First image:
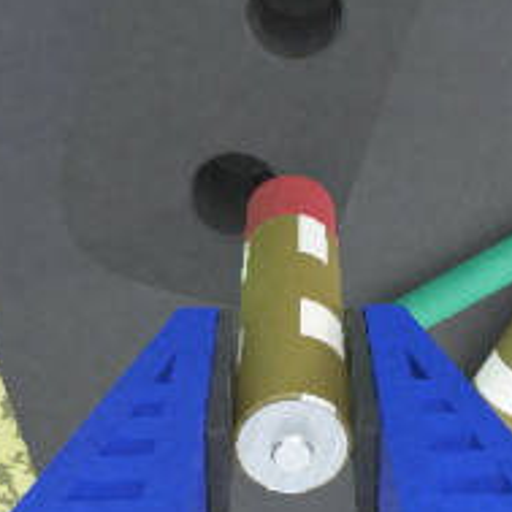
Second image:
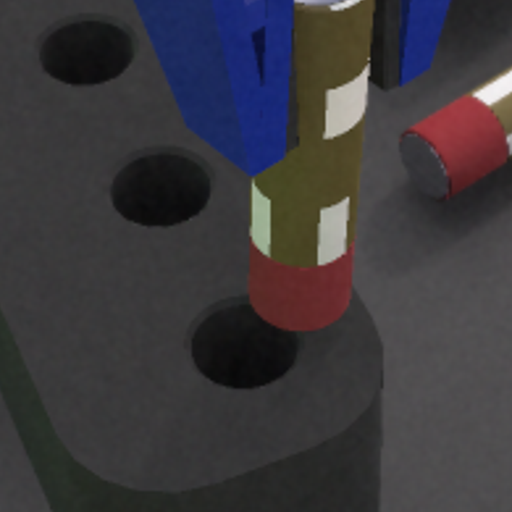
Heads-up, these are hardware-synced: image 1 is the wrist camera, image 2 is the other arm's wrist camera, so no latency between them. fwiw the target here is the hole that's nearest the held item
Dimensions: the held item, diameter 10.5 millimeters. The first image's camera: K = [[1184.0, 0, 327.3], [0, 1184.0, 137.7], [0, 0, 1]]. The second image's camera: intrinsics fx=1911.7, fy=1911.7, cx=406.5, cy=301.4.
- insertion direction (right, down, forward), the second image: [-0.02, 0.64, 0.77]
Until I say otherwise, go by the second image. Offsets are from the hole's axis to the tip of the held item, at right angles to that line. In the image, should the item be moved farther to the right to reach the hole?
No
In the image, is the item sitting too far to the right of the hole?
Yes
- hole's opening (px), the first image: (234, 197)
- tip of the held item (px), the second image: (299, 293)
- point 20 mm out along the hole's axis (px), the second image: (235, 211)
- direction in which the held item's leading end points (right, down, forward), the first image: [-0.03, -0.40, 0.92]
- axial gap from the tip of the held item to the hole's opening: 2.9 mm
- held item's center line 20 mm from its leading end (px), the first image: (291, 300)
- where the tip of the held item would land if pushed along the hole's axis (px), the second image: (300, 311)
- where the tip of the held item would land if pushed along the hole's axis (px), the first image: (291, 203)
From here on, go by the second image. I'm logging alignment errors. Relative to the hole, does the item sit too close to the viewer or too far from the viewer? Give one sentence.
It sits too far from the viewer.
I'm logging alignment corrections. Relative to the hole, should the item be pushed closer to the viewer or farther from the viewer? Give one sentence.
It should be pushed closer to the viewer.
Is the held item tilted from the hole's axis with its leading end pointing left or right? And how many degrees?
3° left
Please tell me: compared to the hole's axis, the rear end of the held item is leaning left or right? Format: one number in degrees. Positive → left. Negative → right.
-3
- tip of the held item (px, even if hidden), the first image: (290, 213)
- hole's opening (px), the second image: (244, 341)
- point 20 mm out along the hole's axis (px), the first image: (220, 274)
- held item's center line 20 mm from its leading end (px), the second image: (305, 160)
